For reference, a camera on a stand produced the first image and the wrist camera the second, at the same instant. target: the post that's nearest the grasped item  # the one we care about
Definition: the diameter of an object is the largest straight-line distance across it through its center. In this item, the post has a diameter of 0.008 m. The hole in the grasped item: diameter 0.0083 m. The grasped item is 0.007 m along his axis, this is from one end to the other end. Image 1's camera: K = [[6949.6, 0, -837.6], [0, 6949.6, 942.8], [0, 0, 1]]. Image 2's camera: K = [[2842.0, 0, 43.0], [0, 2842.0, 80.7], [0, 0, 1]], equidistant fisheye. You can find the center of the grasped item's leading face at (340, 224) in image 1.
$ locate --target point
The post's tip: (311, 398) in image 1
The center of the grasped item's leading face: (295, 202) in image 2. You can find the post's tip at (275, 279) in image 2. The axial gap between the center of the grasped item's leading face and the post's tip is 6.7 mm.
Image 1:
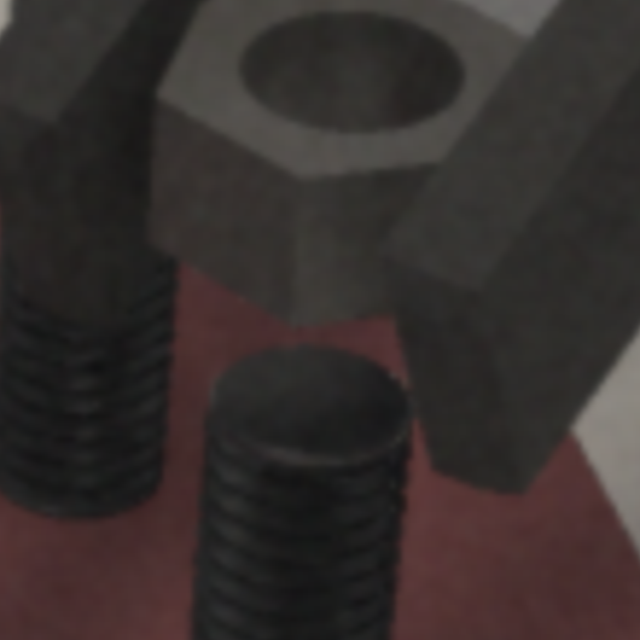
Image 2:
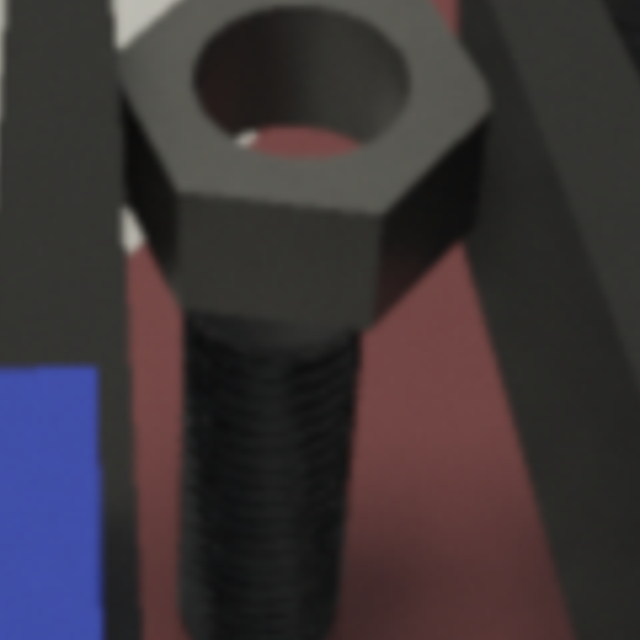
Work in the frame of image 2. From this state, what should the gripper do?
Move the grasped item 0.0006 m to the left and 0.0017 m further from the camera. Then push it straight on.
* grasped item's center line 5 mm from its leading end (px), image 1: (348, 112)
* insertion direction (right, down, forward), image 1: [0.03, 0.78, 0.63]
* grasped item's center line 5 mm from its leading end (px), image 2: (300, 112)
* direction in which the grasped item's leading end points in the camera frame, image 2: [0.03, 0.71, 0.70]
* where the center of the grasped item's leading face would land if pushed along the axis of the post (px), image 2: (289, 311)
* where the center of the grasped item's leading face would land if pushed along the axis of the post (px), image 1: (326, 373)

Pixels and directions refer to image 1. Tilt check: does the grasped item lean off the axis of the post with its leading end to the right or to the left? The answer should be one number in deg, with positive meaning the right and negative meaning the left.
+1
